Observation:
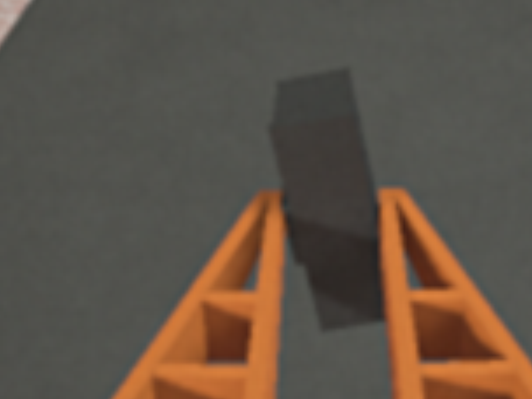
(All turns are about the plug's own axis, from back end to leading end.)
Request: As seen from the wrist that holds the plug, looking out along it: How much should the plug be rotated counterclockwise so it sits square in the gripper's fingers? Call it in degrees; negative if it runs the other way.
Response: -11
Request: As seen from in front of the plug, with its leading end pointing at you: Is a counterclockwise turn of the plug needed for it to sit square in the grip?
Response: yes
